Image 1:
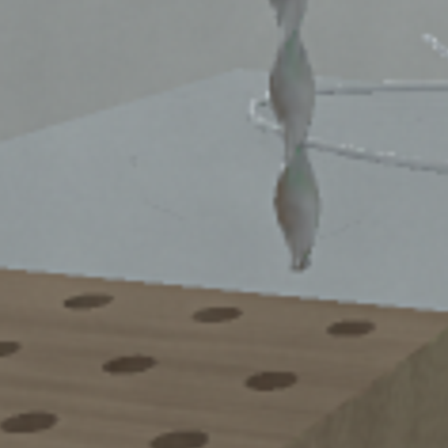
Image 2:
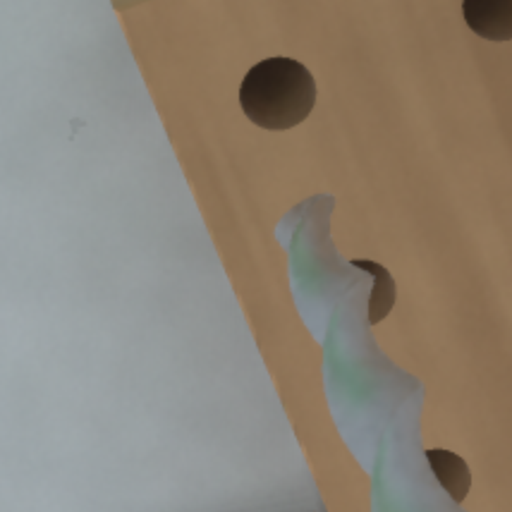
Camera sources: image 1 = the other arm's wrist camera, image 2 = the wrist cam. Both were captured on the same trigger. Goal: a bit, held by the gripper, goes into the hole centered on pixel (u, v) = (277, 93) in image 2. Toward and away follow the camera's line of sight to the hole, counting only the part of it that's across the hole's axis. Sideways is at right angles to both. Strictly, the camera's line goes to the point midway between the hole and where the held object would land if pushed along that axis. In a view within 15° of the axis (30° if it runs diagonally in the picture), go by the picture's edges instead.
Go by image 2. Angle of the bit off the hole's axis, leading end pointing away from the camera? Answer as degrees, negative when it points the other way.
0.1
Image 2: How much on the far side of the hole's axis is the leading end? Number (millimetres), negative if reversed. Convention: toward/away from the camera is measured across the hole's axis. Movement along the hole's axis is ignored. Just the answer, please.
7.6
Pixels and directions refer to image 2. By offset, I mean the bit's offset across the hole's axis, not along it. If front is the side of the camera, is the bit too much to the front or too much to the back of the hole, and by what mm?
Too much to the back, 7.6 mm.
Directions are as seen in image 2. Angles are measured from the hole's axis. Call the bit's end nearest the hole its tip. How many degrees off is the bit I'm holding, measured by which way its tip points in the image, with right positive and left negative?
3.1°
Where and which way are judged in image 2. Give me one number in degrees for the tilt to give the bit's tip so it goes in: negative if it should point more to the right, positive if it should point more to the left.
+3.1°
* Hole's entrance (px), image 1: (351, 328)
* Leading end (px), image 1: (300, 266)
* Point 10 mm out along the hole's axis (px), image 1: (346, 252)
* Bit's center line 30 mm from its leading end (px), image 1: (289, 34)
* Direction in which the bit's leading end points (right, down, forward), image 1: [0.00, 0.98, 0.19]
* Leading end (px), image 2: (304, 217)
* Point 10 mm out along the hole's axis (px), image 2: (302, 130)
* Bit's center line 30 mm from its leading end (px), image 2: (386, 421)
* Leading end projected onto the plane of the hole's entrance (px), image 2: (288, 187)
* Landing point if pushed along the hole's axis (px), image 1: (303, 317)
